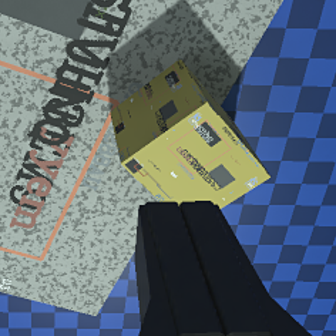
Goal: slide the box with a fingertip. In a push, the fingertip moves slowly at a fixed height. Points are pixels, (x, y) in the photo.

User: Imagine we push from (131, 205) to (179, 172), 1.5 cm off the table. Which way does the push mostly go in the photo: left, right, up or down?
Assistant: right

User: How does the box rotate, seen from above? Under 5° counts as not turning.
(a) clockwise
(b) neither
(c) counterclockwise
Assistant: c
